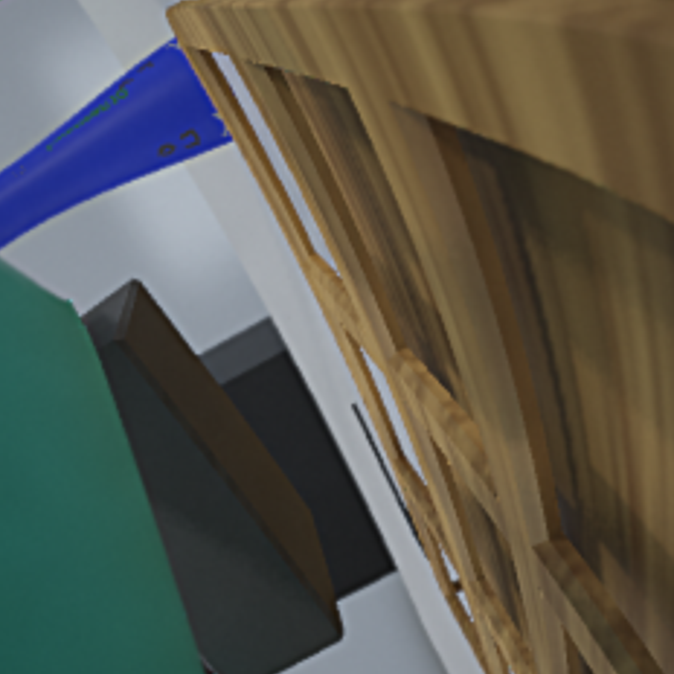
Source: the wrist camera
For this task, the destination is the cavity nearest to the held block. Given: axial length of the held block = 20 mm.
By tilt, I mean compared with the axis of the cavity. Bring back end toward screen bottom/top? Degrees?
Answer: Toward screen top, 5°

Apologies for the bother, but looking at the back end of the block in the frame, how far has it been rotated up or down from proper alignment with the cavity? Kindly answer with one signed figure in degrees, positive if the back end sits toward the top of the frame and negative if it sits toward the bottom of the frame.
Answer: -5°

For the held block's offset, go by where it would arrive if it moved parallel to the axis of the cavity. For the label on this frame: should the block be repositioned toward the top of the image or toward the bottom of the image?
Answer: Top

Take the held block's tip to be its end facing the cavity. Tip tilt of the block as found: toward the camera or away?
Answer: As found, the tip is tilted 5° toward the camera.

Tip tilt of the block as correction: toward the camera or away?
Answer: As correction, the tip should be tilted 5° away from the camera.

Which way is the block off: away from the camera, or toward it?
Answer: away

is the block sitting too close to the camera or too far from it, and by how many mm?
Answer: too far from the camera, 5.8 mm

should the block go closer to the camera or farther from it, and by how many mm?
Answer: closer to the camera, 5.8 mm
